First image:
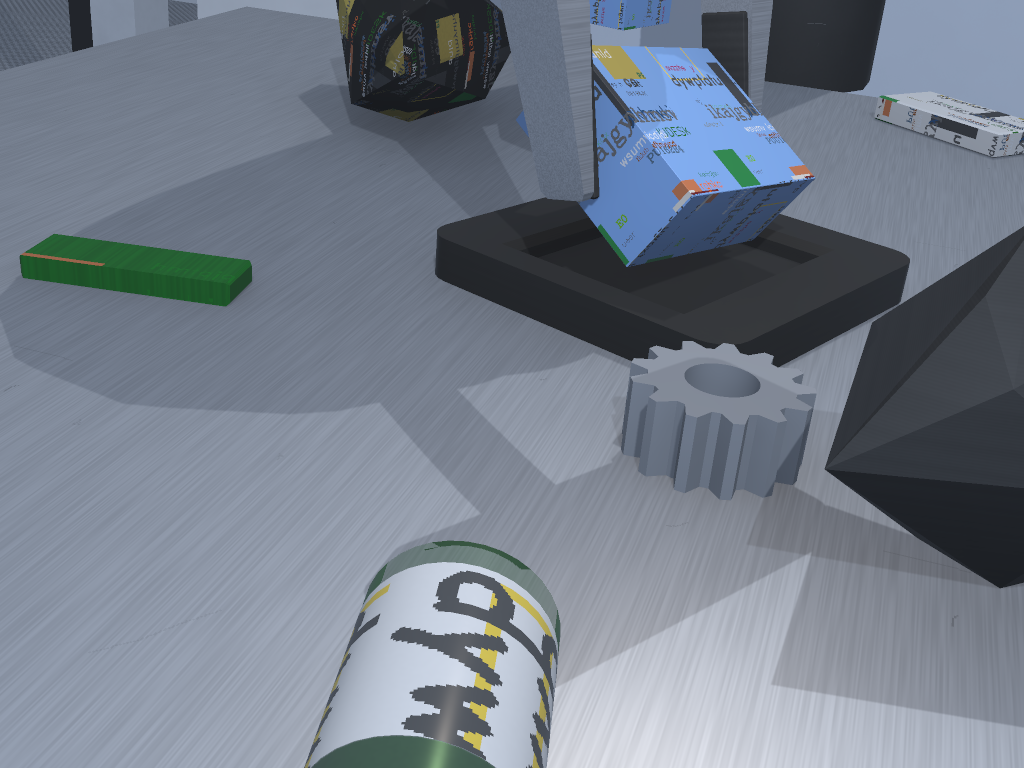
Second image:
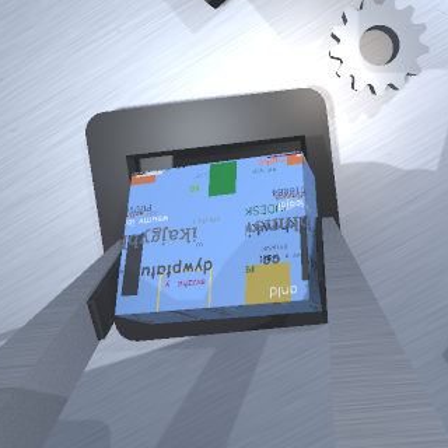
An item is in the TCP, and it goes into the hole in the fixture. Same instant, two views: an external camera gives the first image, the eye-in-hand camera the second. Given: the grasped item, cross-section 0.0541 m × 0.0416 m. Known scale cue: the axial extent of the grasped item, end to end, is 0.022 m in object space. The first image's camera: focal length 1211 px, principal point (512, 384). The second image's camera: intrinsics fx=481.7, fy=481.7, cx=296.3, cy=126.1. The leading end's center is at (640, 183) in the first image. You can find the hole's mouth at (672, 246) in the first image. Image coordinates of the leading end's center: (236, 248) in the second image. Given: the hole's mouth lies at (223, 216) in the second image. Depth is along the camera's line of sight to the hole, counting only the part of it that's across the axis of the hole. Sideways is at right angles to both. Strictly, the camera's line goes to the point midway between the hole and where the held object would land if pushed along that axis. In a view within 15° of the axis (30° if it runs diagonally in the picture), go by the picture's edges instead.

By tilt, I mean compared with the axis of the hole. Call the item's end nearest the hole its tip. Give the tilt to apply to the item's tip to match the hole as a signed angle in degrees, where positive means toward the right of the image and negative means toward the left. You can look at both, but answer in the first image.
+31.2°

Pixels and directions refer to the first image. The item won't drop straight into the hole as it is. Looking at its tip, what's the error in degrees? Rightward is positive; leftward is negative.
-31.2°

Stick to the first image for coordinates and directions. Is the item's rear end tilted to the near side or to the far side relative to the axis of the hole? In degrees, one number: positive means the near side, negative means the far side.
+14.2

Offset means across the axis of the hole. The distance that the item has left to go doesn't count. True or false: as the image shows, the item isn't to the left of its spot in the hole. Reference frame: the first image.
False

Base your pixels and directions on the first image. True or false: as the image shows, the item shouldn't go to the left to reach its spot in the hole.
True

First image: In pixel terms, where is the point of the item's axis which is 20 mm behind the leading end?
(696, 121)

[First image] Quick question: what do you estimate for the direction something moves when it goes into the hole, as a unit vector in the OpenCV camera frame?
[-0.08, 0.89, 0.44]

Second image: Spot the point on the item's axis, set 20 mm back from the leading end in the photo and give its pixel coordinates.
(213, 231)

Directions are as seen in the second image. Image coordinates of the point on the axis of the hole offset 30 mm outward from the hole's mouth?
(203, 244)

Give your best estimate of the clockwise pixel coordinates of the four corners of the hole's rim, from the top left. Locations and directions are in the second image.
(132, 160), (299, 141), (315, 272), (151, 288)

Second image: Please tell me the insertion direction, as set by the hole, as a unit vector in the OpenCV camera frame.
[0.04, -0.08, 1.00]

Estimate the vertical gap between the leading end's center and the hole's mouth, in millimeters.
14.5 mm

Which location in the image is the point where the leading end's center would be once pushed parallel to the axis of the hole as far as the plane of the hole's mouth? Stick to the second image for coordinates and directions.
(243, 234)

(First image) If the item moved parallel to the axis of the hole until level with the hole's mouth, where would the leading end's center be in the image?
(632, 243)
